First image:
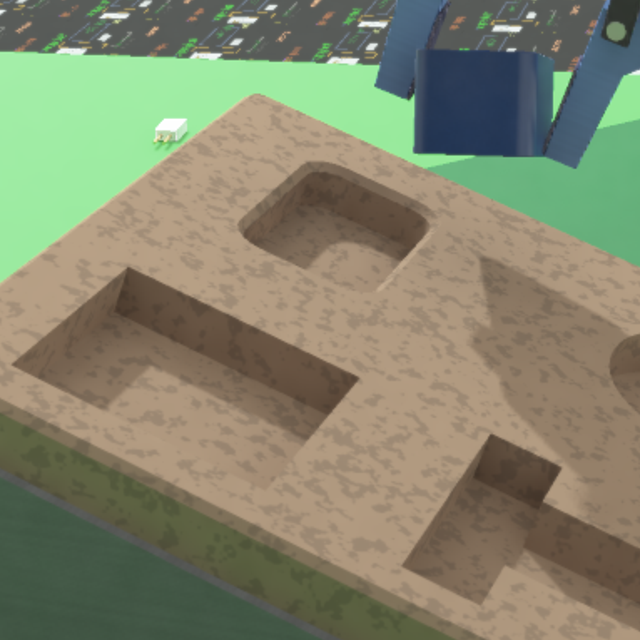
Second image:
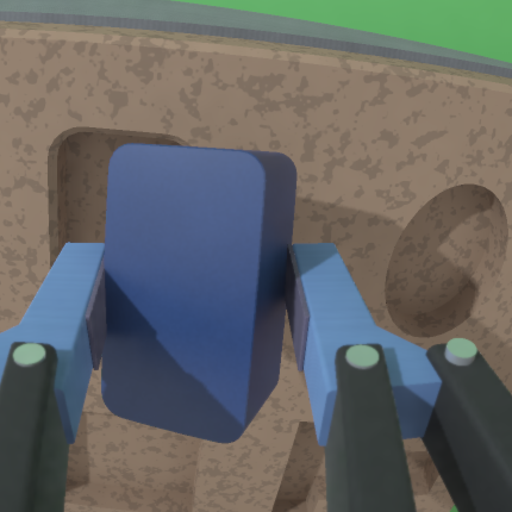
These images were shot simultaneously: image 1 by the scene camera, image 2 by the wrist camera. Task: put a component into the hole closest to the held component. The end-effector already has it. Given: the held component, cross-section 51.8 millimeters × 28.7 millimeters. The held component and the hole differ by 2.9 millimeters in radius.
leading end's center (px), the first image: (484, 155)
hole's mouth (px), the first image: (342, 223)
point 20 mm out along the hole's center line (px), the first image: (368, 153)
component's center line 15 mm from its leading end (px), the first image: (486, 93)
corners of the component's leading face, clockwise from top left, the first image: (410, 153), (440, 153), (553, 157), (533, 157)
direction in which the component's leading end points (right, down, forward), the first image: [-0.03, 1.00, 0.02]
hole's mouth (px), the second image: (120, 242)
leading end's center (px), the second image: (222, 272)
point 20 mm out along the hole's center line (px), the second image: (108, 284)
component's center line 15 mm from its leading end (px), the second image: (195, 287)
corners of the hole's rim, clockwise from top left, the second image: (55, 131), (196, 144), (178, 334), (59, 321)
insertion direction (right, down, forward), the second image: [0.00, -0.38, 0.92]
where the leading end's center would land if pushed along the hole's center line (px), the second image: (220, 213)
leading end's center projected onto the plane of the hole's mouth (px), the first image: (447, 251)
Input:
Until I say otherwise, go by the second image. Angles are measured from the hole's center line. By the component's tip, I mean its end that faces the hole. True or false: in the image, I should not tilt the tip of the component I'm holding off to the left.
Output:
False
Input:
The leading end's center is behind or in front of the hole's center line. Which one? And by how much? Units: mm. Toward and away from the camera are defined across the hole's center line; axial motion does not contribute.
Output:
12.3 mm in front
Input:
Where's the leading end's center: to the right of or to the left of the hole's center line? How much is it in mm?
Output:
24.4 mm right
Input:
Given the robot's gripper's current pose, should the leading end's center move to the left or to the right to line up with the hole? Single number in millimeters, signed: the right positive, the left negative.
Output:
-24.4
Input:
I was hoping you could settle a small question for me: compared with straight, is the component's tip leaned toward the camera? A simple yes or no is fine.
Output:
No
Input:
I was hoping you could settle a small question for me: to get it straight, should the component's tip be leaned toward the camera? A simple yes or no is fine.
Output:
Yes
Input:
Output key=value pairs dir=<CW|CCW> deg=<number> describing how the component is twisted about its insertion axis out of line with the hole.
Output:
dir=CCW deg=6
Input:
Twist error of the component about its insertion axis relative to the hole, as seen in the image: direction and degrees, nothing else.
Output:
counterclockwise 6°
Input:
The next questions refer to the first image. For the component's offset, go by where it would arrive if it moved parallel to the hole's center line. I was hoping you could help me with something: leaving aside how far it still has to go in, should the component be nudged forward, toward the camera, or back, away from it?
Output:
forward
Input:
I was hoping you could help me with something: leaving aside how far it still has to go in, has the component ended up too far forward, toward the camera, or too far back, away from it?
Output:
back
